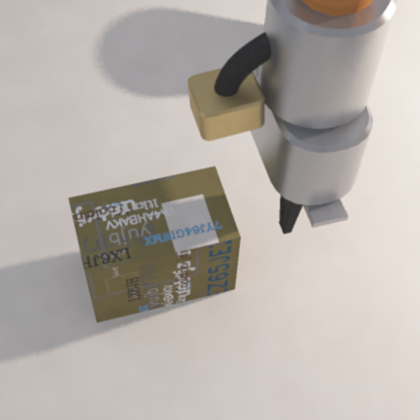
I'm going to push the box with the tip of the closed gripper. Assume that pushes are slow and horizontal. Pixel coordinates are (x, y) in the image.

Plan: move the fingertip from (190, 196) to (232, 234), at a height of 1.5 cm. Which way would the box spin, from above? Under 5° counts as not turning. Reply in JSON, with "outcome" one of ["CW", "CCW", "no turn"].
{"outcome": "CW"}
